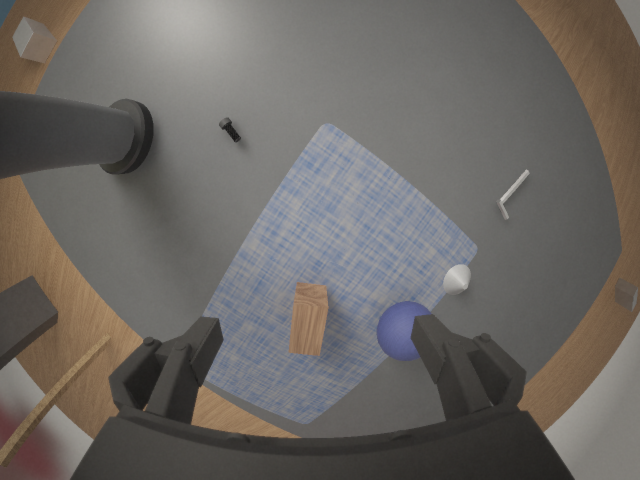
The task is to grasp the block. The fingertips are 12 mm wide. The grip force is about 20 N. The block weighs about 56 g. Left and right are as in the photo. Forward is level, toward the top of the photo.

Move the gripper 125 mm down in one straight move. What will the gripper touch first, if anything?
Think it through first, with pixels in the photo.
Path of the gripper's tip: (317, 332) to (315, 247)
Height above the table: 160 mm to 35 mm
Nothing is in the way.
Answer: Nothing

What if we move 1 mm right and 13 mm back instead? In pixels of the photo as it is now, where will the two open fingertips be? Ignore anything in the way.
(229, 350) and (410, 348)

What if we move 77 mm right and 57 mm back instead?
(376, 406) and (496, 379)

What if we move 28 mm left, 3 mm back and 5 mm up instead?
(167, 334) and (352, 343)

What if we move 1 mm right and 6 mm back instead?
(225, 339) and (412, 336)
